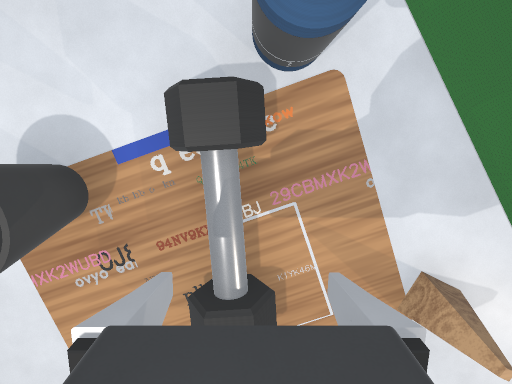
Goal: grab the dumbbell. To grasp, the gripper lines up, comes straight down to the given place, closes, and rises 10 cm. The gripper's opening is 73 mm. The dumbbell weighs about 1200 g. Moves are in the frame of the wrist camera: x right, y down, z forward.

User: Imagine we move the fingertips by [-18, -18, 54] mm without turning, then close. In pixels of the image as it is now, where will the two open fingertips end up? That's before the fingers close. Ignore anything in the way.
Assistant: [168, 229] and [280, 230]

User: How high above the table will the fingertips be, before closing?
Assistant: 35 mm

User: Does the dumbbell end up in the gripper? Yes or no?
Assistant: No

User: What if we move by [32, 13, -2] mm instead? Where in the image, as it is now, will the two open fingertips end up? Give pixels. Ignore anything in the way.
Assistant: [241, 314] and [398, 314]

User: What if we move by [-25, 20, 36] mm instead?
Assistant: [146, 299] and [270, 299]
